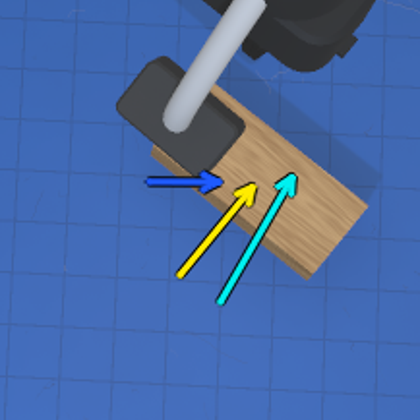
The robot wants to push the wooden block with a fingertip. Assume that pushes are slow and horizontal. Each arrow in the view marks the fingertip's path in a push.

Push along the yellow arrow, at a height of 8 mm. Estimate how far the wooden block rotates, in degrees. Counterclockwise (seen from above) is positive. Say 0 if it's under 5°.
0
